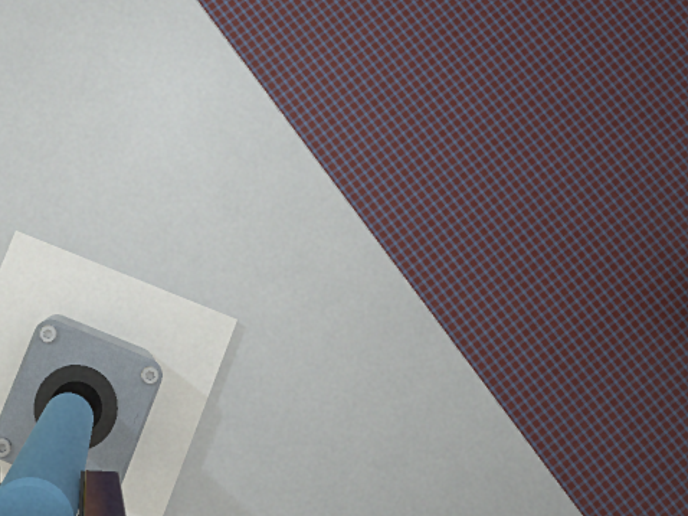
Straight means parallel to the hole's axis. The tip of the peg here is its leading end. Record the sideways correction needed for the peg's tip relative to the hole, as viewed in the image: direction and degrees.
Left, 2.3°

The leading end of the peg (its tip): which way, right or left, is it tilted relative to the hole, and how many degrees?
Right, 2.3°

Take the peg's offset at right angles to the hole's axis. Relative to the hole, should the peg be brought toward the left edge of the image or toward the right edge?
It should be brought toward the right edge.

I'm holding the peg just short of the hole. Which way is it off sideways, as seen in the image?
Left.
